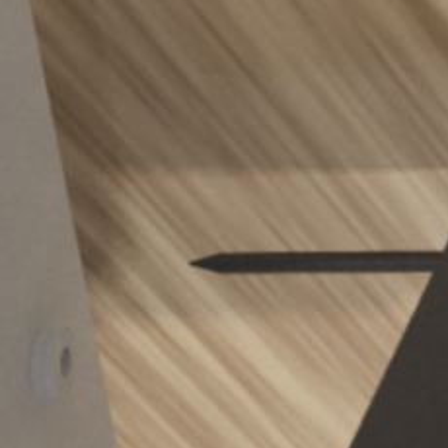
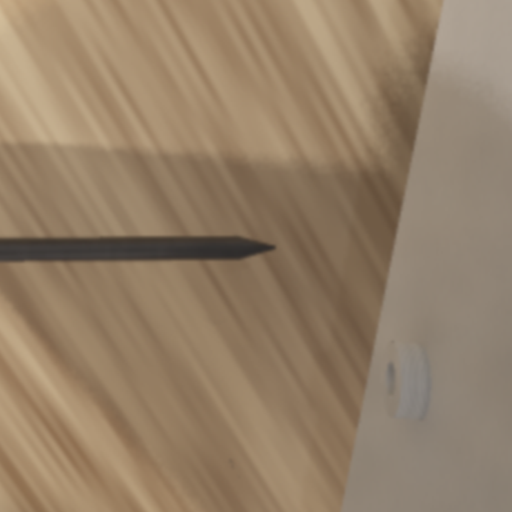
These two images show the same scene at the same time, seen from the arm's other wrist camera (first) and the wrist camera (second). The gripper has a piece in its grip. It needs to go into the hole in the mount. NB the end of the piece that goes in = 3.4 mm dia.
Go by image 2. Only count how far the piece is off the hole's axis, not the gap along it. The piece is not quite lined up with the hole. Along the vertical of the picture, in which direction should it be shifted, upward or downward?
Downward
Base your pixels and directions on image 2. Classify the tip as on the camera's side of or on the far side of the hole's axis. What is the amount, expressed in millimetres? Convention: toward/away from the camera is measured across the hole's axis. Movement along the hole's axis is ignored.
Far side, 19 mm
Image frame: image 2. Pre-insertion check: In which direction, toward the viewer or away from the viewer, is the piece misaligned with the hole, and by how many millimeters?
Away from the viewer, 19 mm
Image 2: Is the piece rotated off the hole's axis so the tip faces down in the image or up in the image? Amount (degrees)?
Up, 5 degrees
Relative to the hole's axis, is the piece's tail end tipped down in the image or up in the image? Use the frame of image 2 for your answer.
Down
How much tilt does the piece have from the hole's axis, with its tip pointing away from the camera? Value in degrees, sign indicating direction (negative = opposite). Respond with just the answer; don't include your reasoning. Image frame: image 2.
3
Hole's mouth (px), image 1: (65, 361)
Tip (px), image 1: (188, 263)
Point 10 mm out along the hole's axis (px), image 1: (143, 359)
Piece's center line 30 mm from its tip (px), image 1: (387, 261)
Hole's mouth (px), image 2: (390, 379)
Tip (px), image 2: (276, 247)
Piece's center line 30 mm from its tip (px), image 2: (52, 249)
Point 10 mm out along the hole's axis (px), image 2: (303, 371)
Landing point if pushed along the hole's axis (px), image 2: (354, 253)
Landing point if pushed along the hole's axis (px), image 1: (118, 265)
